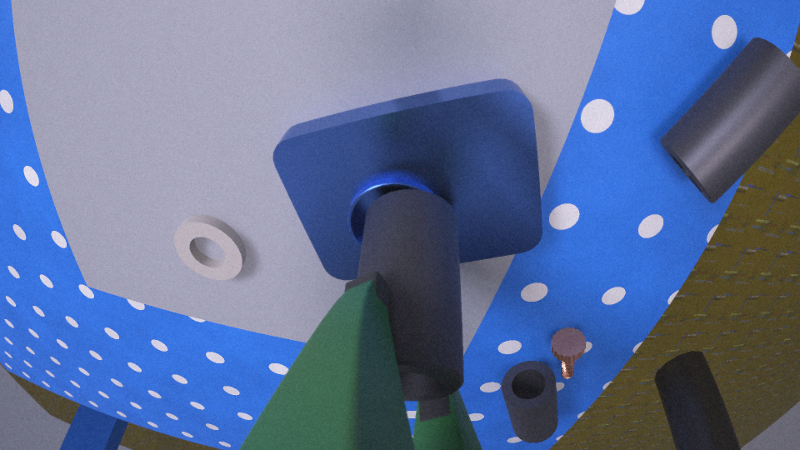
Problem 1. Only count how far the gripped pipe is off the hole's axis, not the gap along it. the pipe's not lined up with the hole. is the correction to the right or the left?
to the left
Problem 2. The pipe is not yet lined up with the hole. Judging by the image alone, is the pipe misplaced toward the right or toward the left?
Toward the right
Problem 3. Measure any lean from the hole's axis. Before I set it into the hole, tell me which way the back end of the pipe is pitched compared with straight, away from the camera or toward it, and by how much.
Away from the camera by 11°
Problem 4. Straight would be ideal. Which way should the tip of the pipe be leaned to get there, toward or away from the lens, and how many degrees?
Away from the lens, 11°
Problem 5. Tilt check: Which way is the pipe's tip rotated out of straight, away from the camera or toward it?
The tip is rotated 11° toward the camera.
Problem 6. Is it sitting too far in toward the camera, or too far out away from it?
Too far in toward the camera
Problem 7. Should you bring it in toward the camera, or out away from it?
Out away from it
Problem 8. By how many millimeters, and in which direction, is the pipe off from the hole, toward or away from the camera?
4.7 mm toward the camera
